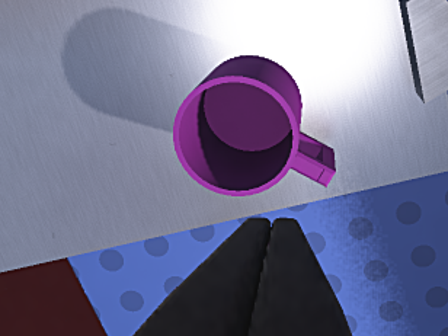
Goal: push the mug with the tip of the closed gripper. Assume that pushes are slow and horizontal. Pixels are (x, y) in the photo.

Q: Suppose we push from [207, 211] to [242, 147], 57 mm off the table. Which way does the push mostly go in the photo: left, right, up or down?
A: up

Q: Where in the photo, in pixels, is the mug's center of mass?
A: [253, 121]

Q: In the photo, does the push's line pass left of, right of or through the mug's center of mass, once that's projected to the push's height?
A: Through it

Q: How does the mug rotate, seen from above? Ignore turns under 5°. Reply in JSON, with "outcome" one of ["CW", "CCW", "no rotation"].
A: {"outcome": "no rotation"}
